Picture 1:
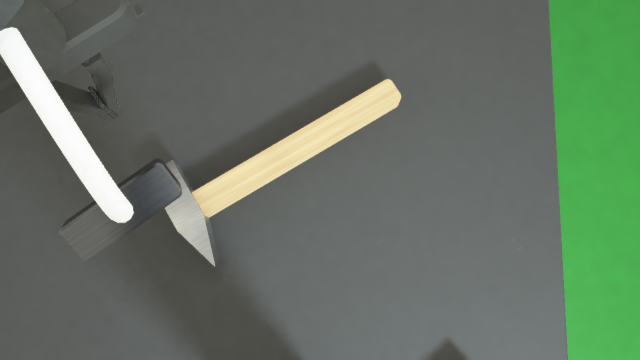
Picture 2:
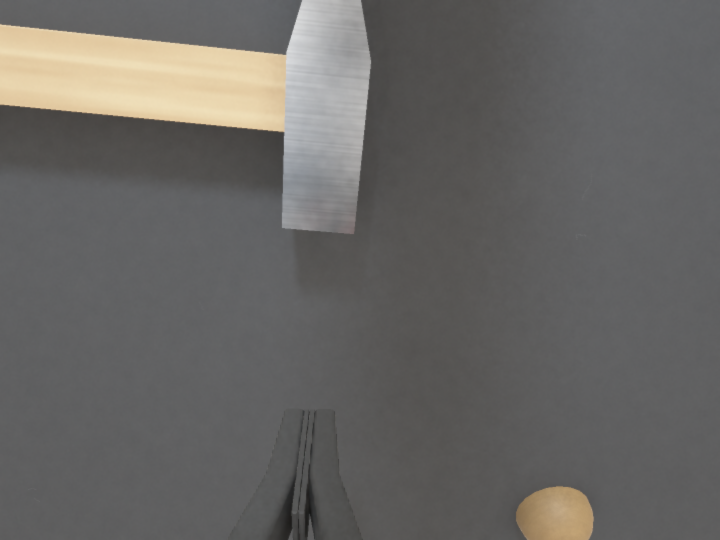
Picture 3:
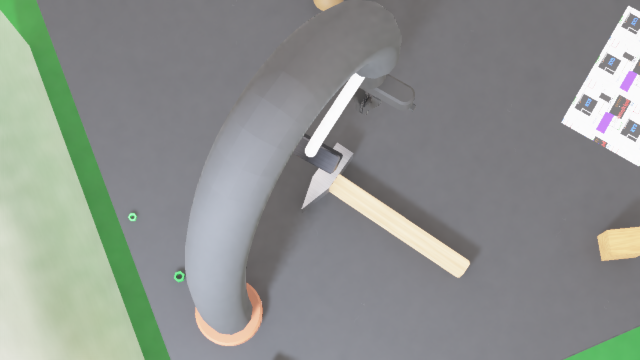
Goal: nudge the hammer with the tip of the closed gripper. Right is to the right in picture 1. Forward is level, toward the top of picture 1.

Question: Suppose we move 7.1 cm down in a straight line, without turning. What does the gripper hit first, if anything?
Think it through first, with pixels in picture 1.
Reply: Path of the gripper's tip: [111, 109] to [137, 132]
Height above the table: 8.0 cm to 0.9 cm
Nothing is in the way.
Answer: Nothing
